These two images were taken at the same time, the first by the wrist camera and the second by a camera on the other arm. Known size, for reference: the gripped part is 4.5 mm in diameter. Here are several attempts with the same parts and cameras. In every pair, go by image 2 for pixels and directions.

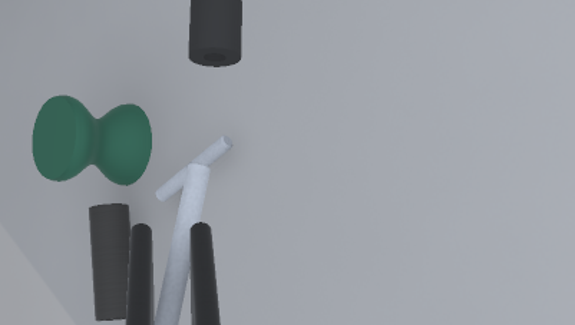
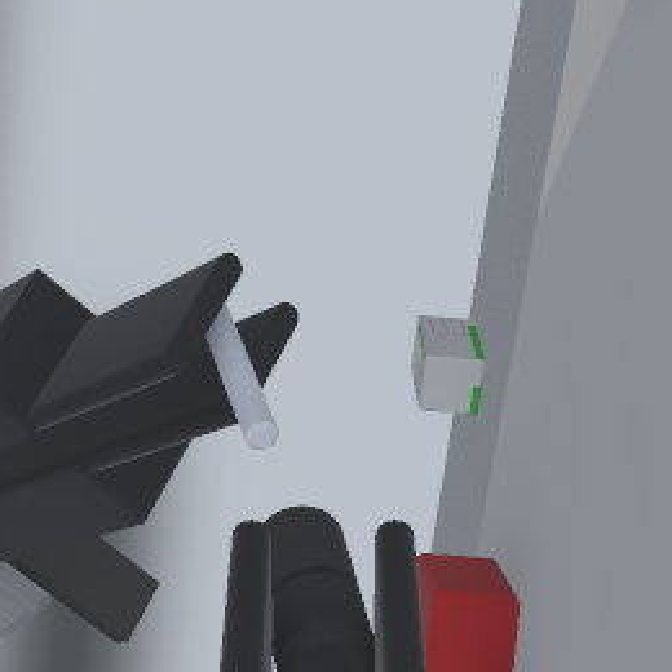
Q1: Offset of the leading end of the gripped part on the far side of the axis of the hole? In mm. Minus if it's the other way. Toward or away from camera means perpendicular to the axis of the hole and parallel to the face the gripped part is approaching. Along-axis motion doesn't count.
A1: -1.9
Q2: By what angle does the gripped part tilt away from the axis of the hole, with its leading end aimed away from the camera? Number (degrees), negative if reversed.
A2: 8
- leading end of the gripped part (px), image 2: (263, 438)
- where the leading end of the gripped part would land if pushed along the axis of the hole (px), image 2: (285, 534)
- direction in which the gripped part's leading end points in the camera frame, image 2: [0.26, 0.51, -0.82]

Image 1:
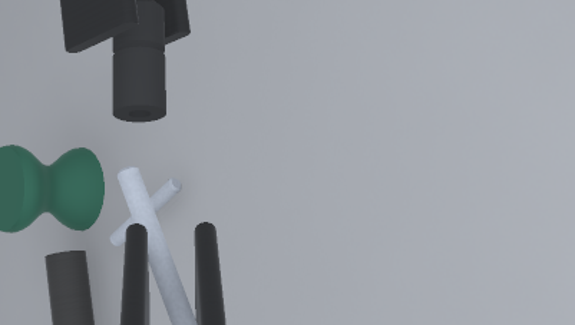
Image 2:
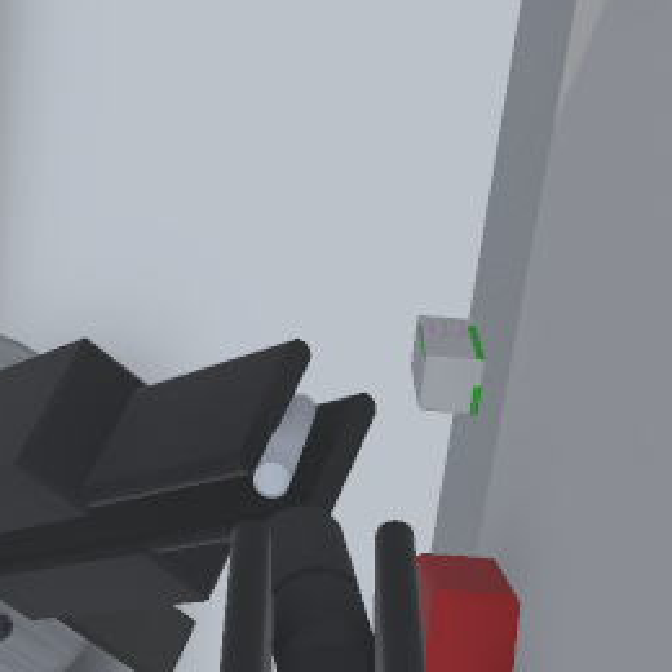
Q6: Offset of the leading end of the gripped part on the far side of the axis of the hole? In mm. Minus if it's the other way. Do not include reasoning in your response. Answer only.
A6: -2.3
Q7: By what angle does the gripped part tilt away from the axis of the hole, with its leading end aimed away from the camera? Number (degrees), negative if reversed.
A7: -16
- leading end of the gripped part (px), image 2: (270, 481)
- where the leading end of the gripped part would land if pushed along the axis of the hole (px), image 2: (282, 532)
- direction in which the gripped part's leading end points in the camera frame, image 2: [-0.09, 0.19, -0.98]

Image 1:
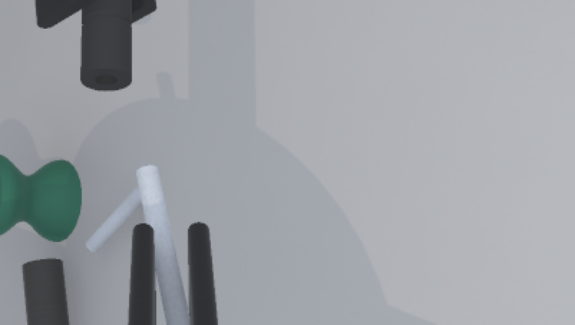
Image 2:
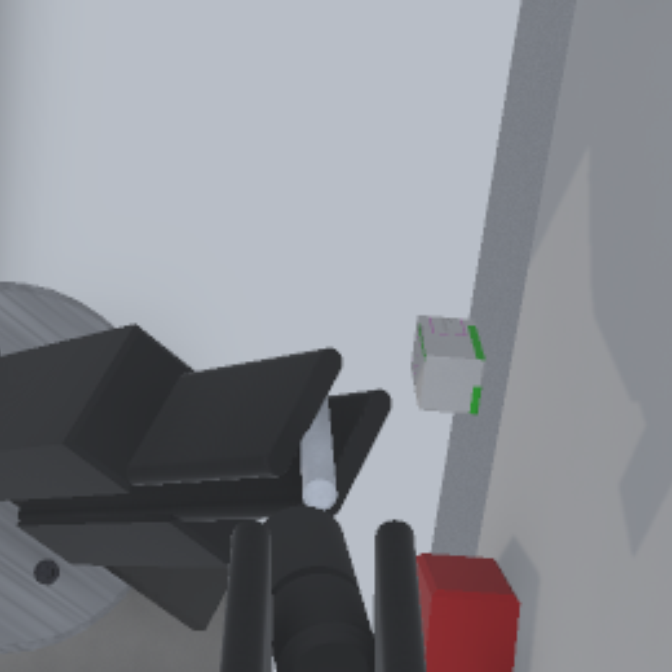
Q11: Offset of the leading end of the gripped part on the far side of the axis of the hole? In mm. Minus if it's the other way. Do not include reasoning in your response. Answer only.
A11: 7.1
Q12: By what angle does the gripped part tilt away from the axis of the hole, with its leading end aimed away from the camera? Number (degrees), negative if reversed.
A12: -9
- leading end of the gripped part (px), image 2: (319, 497)
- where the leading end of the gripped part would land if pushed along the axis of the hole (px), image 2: (344, 584)
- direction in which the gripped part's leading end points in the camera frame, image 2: [0.03, 0.29, -0.96]

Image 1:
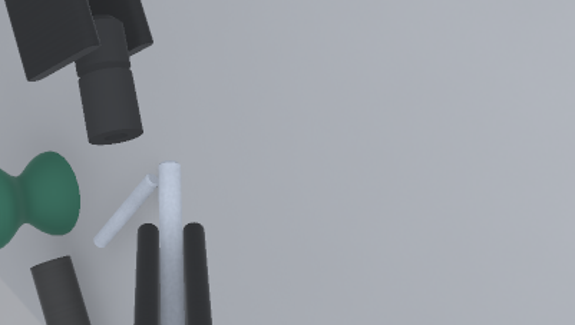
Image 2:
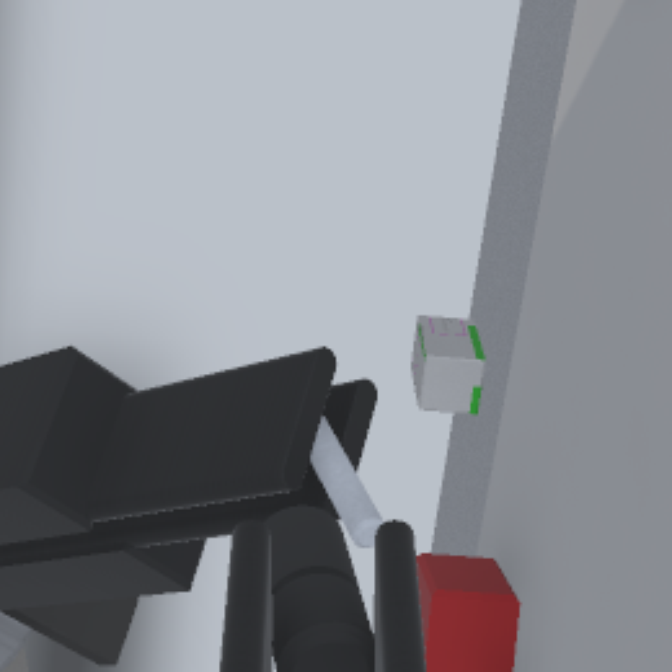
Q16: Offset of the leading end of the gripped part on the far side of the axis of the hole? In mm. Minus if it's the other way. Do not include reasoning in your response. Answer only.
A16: 5.7
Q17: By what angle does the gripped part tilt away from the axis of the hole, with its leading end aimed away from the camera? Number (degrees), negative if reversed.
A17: 7
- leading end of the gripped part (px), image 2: (371, 536)
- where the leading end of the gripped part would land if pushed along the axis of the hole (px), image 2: (380, 563)
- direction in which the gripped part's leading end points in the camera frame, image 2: [0.30, 0.47, -0.83]
